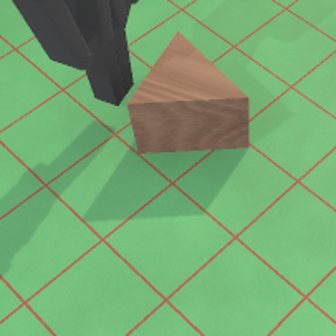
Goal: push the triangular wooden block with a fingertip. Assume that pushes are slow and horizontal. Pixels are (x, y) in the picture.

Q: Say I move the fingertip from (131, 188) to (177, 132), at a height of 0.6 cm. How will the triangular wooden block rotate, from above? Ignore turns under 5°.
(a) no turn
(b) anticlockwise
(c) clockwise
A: c
